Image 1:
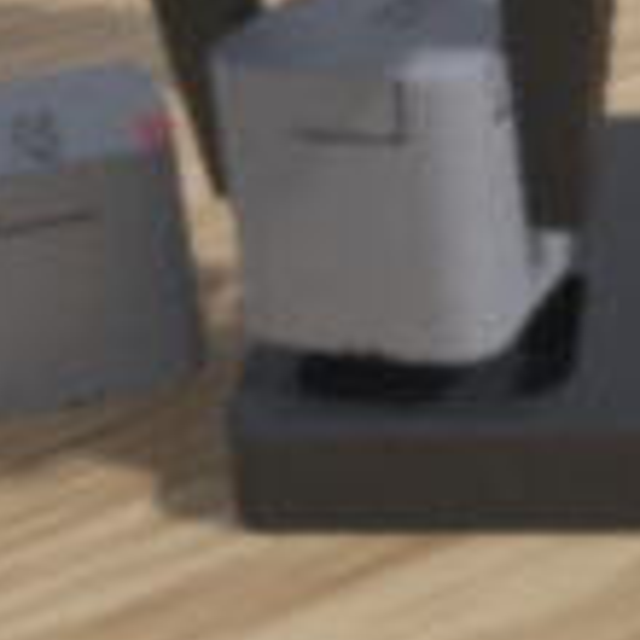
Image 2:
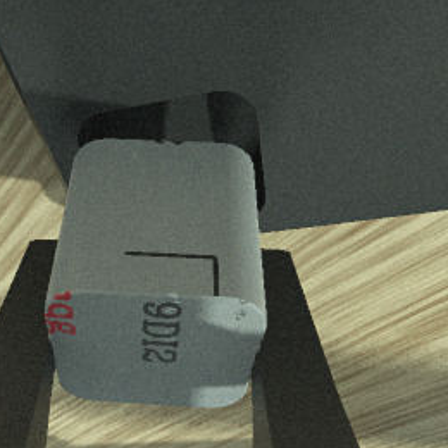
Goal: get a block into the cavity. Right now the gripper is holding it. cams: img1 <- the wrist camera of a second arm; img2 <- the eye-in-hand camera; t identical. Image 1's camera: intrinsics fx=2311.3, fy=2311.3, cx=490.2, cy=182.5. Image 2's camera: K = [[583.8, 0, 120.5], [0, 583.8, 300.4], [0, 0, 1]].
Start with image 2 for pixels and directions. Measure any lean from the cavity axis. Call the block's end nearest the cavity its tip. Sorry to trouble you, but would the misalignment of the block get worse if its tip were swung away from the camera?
Yes
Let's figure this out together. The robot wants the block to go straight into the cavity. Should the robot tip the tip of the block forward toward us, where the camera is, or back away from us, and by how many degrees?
Forward toward us, 2.1 degrees.
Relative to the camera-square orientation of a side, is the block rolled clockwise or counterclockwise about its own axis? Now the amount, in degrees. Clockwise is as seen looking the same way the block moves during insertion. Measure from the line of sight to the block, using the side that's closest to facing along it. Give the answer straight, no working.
0.3° counterclockwise
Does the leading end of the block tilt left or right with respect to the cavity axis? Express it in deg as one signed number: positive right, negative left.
+0.3
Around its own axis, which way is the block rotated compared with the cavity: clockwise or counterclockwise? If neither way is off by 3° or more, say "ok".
clockwise
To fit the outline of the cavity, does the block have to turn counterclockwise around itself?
yes
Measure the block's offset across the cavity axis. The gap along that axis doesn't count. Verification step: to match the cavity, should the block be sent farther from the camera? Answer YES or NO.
NO
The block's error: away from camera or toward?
Away from the camera.
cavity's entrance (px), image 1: [444, 328]
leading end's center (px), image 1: [410, 293]
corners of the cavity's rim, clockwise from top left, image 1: [332, 268], [591, 262], [571, 397], [284, 401]
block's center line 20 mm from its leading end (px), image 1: [393, 123]
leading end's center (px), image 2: [160, 208]
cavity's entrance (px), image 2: [175, 173]
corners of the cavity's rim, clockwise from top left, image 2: [66, 119], [254, 83], [268, 219], [116, 239]
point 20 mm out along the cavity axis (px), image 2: [172, 258]
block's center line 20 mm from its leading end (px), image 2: [155, 296]
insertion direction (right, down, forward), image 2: [0.07, -0.82, 0.57]
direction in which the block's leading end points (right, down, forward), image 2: [0.08, -0.79, 0.60]
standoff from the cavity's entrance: 5.9 mm
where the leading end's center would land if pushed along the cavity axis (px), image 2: [161, 185]
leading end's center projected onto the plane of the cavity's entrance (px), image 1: [415, 340]
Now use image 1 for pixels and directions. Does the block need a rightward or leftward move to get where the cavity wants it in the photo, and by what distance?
Rightward, 3.4 mm
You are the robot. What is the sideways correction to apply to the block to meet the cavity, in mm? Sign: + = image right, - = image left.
+3.4 mm
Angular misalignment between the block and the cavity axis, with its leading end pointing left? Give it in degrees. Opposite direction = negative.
+0.6
